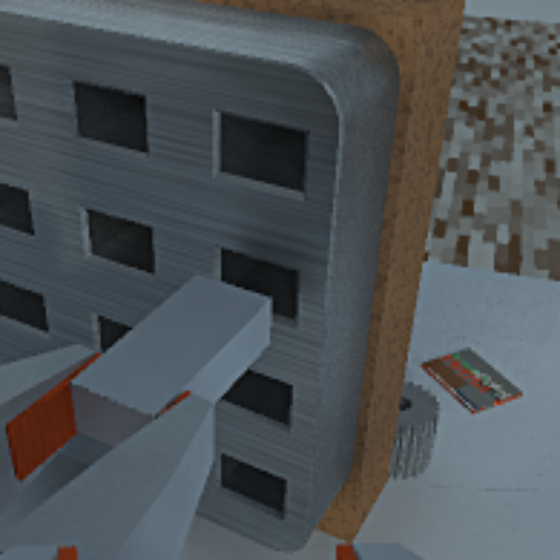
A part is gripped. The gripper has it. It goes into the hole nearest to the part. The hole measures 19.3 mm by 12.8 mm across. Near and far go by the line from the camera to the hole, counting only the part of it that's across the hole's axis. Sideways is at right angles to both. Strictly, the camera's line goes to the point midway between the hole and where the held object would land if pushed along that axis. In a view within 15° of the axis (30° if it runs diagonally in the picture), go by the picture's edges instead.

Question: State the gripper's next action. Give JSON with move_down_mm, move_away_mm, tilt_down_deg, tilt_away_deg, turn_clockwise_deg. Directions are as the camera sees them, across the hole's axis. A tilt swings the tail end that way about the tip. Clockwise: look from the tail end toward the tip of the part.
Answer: {"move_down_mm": -0.2, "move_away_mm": -0.2, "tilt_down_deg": 0, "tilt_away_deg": 0, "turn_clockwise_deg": 0}

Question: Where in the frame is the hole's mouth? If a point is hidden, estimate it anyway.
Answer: [254, 286]

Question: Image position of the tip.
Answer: [233, 308]

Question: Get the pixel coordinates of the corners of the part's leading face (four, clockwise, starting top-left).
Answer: [197, 273], [272, 297], [270, 343], [198, 318]

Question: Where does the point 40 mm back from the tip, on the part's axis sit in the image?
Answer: [122, 416]

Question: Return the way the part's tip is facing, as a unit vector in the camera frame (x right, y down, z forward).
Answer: [0.50, -0.49, 0.71]

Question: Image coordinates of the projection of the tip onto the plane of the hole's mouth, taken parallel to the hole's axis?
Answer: [254, 287]

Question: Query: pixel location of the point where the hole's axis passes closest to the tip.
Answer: [233, 307]

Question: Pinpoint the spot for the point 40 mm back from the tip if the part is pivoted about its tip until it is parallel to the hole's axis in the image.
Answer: [122, 416]
